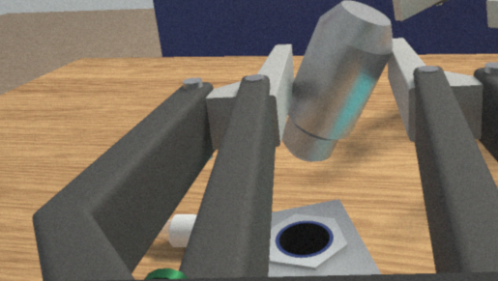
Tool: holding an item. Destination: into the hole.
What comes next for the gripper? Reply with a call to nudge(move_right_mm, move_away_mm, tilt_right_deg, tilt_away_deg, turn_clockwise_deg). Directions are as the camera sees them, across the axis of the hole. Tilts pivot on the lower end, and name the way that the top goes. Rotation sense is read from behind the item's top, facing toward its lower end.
nudge(-2.4, 2.8, -24, 10, 0)
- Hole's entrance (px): (304, 238)
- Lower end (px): (303, 149)
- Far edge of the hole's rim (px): (303, 222)
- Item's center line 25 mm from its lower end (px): (331, 88)
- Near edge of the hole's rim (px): (305, 255)
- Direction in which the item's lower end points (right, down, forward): [-0.35, 0.84, 0.42]
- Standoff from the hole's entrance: 37 mm
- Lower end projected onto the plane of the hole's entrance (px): (311, 242)
